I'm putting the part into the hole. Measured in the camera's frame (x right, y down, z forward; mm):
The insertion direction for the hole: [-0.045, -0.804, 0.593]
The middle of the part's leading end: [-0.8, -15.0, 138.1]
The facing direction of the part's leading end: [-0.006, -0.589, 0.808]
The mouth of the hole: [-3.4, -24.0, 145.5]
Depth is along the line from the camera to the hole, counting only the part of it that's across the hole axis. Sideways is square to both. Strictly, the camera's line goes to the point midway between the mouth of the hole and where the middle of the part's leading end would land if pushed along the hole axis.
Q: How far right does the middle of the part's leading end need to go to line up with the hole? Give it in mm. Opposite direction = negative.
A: -2
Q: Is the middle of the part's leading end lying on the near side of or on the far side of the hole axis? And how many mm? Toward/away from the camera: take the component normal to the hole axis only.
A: Near side, 1 mm
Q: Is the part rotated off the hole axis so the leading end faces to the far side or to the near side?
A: Far side
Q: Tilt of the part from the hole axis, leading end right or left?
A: Right
